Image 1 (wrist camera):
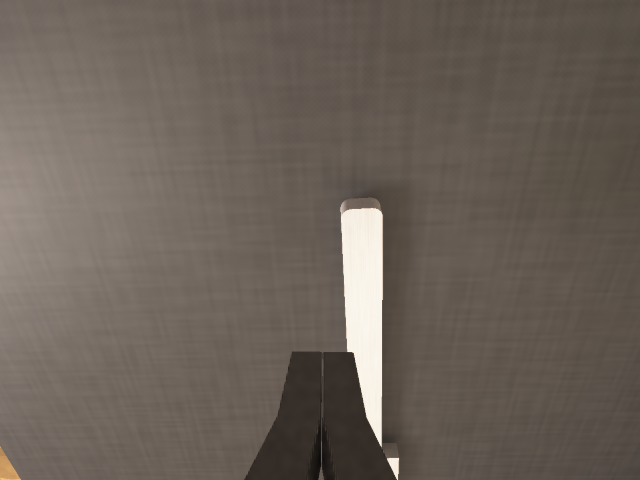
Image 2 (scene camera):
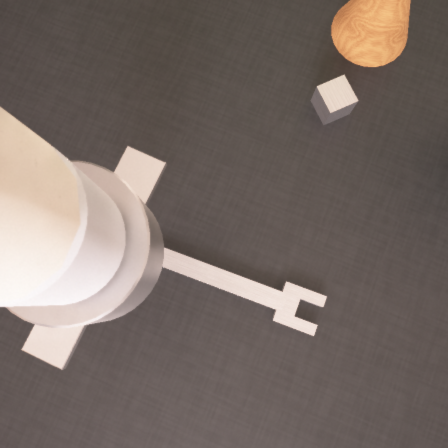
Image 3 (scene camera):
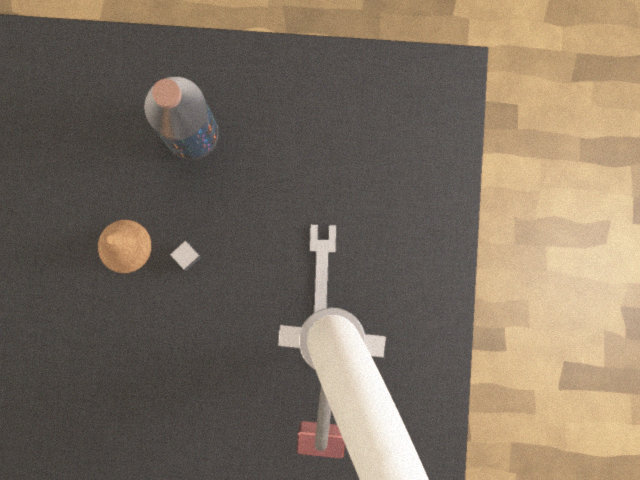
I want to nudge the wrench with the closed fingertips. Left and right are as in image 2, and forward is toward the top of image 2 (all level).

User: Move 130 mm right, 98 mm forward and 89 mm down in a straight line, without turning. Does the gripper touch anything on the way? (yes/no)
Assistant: yes
